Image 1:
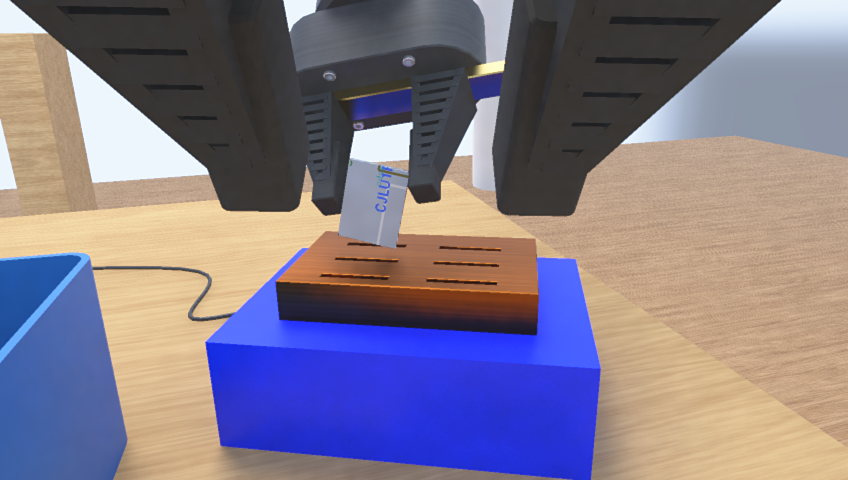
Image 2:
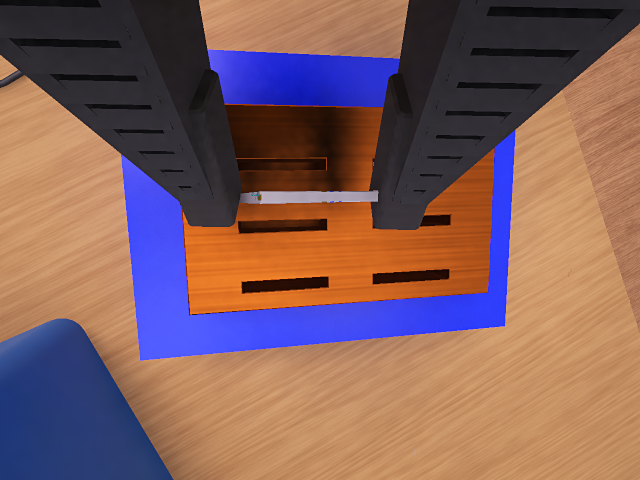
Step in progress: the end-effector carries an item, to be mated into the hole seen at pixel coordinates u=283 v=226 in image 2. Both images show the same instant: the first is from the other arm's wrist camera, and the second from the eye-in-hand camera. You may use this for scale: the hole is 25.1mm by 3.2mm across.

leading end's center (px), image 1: (366, 241)
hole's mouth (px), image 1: (366, 259)
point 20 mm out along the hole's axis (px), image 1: (363, 210)
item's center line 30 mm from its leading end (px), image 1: (379, 169)
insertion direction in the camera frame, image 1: [0.02, 0.95, 0.32]
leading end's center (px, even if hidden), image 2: (278, 197)
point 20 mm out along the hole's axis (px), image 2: (290, 234)
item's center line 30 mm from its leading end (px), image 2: (320, 196)
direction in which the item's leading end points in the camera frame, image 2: [-0.37, -0.10, 0.92]
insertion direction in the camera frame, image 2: [-0.18, -0.13, 0.98]
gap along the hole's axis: 0.0046 m
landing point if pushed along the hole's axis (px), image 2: (277, 197)
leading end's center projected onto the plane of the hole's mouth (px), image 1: (367, 252)
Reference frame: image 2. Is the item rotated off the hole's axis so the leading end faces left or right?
left
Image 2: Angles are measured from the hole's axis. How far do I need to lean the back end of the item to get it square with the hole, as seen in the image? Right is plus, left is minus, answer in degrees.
-12°
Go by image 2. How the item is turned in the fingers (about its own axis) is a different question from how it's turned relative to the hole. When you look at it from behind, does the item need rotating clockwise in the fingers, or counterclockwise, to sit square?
clockwise
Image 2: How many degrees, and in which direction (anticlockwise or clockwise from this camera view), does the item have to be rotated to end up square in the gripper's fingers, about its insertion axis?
2°, clockwise
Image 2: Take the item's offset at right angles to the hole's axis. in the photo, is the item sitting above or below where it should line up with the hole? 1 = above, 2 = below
1
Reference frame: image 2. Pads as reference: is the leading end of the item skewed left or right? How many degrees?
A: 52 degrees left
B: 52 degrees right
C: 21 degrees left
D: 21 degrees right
C
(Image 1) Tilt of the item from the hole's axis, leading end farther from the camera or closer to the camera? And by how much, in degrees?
farther, 2 degrees
